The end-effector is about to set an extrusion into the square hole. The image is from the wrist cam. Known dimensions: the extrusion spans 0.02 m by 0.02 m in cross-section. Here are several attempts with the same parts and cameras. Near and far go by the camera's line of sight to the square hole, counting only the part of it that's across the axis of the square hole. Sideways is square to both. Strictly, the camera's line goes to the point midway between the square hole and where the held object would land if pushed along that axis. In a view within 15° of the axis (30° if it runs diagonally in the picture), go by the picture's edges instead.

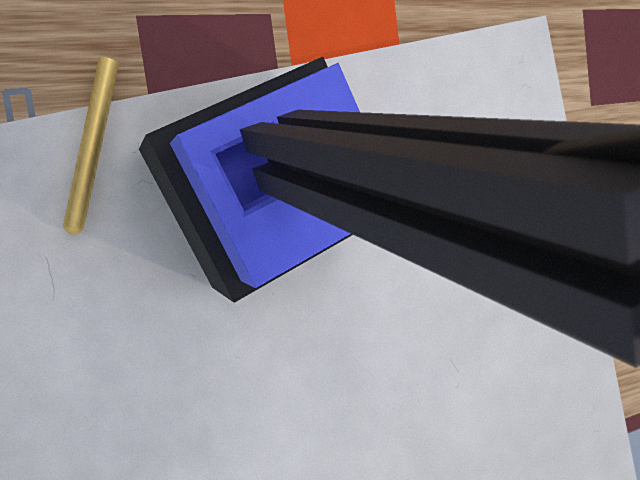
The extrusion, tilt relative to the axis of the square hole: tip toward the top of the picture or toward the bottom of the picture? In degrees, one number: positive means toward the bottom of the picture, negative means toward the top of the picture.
-11
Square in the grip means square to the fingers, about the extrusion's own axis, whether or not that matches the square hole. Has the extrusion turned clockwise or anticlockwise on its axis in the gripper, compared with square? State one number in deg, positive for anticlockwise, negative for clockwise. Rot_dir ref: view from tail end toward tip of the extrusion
-4
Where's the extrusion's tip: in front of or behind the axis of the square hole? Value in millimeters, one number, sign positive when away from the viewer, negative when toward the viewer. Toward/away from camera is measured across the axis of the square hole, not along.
5.6

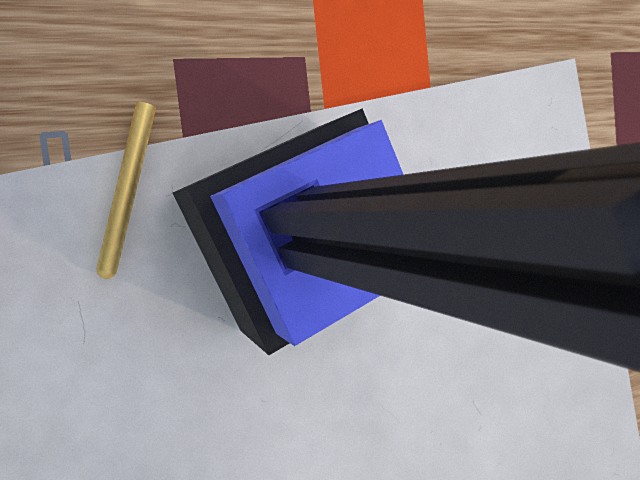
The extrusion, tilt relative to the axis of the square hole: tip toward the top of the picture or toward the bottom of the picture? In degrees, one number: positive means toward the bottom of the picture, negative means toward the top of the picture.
0
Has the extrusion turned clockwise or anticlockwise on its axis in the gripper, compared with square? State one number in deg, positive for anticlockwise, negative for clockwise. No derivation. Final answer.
0
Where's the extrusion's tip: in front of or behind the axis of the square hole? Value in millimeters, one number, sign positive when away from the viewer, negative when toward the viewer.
0.0

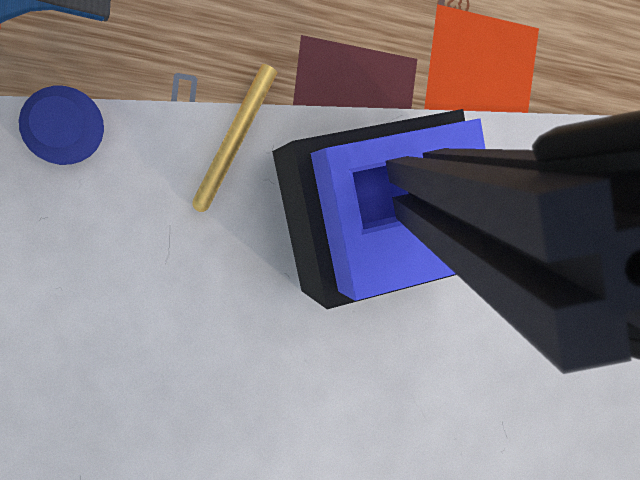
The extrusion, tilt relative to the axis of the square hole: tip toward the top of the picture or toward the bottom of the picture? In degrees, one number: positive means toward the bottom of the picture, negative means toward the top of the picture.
-5
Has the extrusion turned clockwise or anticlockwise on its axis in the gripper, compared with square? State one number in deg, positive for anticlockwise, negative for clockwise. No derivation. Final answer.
-12
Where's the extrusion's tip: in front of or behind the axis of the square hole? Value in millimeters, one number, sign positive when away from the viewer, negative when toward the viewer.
7.0

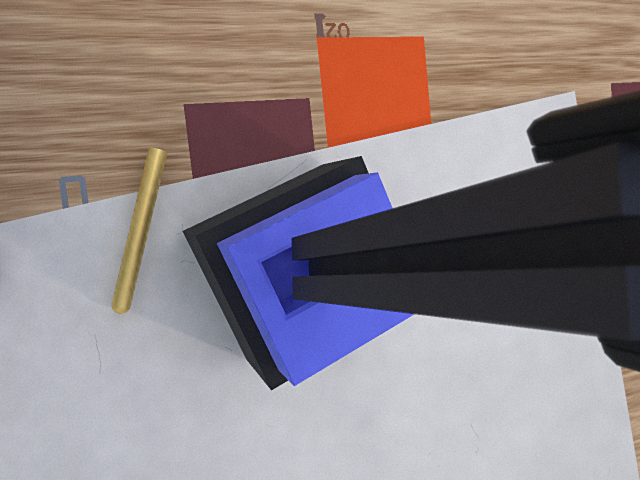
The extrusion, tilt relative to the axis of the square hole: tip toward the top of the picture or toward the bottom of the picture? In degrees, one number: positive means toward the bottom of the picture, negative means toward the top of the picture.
6
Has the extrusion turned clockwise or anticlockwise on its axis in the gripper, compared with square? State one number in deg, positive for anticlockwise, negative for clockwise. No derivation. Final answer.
-26
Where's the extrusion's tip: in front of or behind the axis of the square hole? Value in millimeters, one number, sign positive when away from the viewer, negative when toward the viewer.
1.7

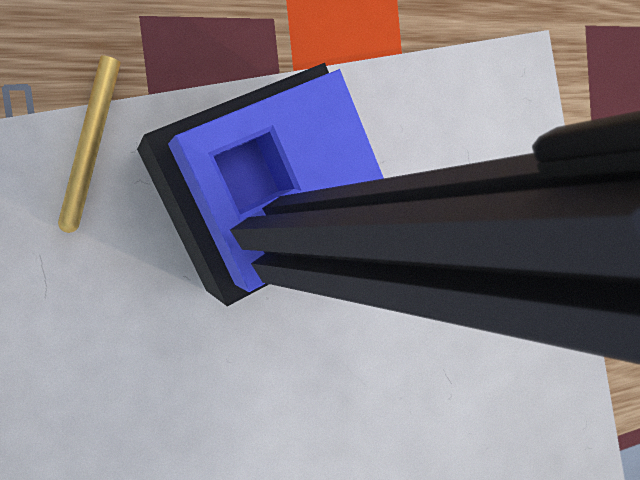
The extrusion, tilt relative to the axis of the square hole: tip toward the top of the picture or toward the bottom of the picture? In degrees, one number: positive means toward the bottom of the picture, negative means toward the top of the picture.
2
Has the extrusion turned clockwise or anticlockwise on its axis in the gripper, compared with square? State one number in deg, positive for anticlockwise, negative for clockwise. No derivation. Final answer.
7
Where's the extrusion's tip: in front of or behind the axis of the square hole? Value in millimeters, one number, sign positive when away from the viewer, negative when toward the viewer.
1.6

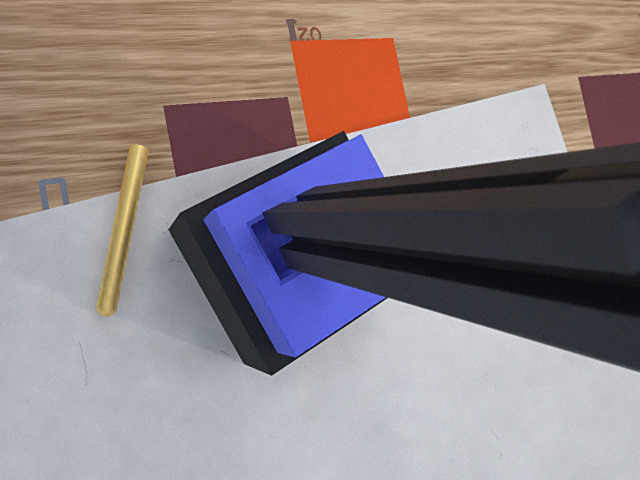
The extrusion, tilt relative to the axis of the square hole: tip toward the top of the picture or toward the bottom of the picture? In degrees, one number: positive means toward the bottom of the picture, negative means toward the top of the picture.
-9
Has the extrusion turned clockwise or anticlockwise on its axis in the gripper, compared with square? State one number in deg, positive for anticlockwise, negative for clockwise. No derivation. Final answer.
0
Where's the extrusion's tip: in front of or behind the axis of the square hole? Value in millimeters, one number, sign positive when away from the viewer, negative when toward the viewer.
2.2

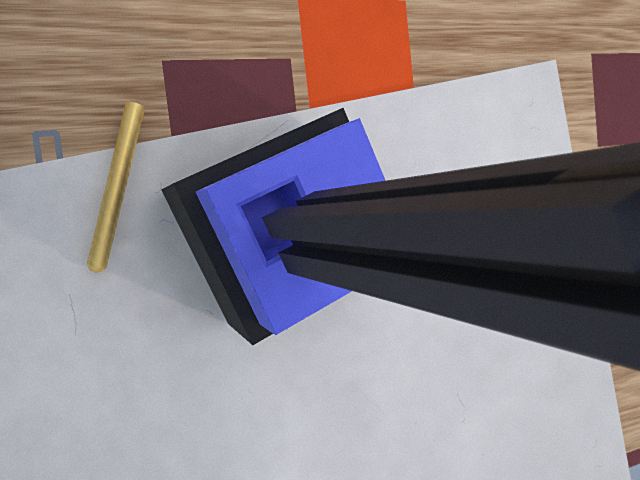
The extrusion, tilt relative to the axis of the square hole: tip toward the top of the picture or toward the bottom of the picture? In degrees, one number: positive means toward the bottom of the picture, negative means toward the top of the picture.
0
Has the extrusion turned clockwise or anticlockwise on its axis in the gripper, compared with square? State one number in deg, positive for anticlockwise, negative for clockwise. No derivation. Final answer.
0
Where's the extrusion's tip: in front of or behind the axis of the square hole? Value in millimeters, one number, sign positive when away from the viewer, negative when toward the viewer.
3.7

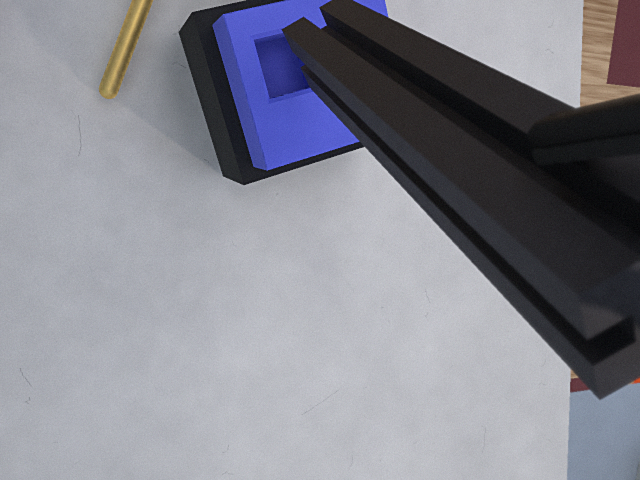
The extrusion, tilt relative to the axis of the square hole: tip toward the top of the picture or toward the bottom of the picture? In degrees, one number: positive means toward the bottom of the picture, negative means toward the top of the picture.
-18
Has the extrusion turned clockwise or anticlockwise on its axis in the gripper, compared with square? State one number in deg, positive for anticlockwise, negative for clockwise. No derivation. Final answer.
7
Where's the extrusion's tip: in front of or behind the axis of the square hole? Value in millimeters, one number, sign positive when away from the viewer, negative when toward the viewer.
1.2
